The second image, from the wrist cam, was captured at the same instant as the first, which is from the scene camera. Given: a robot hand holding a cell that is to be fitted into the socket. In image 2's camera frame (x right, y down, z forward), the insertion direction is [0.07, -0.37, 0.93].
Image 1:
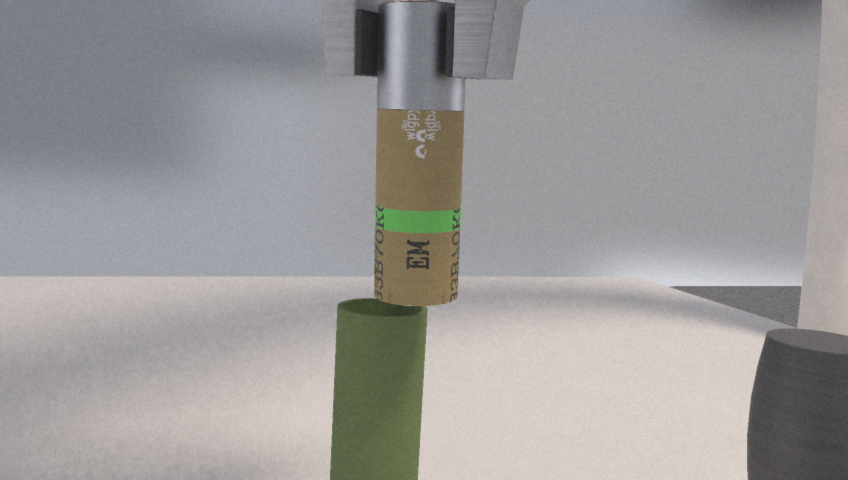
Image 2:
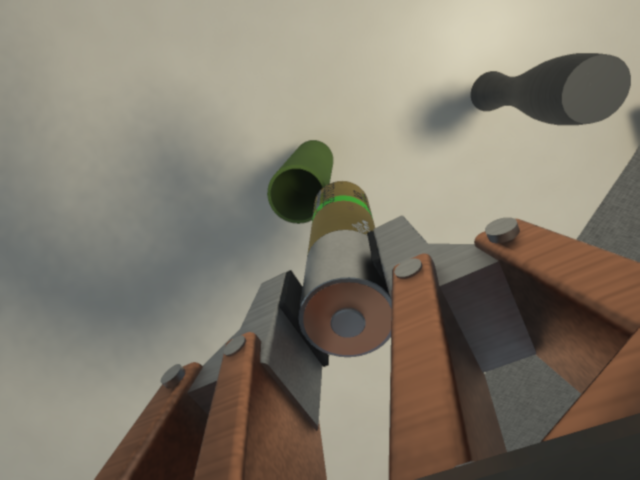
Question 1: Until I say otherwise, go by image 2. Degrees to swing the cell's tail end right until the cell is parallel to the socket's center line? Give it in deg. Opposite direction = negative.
-2
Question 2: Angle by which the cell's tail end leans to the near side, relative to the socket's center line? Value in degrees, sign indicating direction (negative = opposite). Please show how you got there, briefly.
If it were straight, the cell would be seen about 17° from end-on
It's seen about 20° from end-on
Its tail end leans 20 - 17 = 3° to the far side, so its tip points to the near side
So: -3
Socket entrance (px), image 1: [382, 306]
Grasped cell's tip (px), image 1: [415, 296]
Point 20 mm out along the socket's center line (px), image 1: [386, 233]
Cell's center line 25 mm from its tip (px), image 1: [418, 196]
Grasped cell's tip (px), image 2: [341, 206]
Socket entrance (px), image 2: [297, 195]
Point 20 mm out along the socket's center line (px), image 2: [290, 209]
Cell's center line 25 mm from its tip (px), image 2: [343, 233]
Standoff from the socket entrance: 6.7 mm
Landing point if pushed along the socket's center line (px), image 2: [341, 202]
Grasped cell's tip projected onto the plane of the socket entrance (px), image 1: [414, 322]
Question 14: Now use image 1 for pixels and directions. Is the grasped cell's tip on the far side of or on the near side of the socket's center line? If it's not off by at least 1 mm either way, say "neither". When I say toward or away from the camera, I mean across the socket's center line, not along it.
Near side
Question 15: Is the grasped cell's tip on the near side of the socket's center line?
Yes
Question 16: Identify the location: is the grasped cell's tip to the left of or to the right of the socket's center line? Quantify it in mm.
8.4 mm right
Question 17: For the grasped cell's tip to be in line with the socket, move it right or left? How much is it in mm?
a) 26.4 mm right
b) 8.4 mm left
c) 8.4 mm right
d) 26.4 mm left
b
